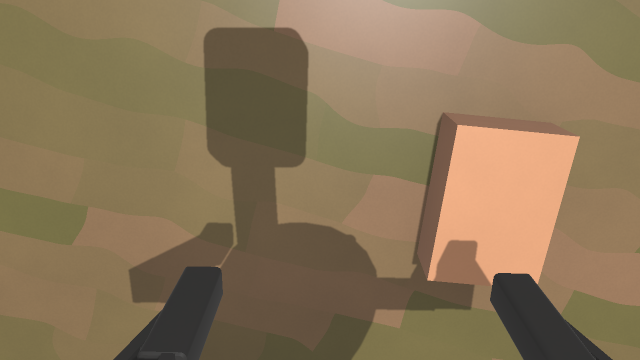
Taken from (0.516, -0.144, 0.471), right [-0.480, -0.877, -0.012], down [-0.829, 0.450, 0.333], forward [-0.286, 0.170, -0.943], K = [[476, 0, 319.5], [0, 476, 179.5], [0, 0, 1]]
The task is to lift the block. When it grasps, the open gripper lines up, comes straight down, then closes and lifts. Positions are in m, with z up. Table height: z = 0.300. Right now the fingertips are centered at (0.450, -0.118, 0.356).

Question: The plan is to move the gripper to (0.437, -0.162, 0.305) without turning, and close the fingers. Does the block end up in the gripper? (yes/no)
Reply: yes

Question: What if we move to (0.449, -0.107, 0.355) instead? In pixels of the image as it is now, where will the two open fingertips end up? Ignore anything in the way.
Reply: (193, 295) and (455, 300)

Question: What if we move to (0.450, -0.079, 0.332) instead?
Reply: (139, 291) and (359, 296)

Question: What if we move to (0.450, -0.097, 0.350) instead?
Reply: (168, 298) and (419, 304)

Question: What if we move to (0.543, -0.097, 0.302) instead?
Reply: (53, 7) and (274, 11)

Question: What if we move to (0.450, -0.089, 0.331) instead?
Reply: (167, 275) and (387, 280)

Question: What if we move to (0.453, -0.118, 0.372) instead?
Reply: (201, 307) and (507, 313)
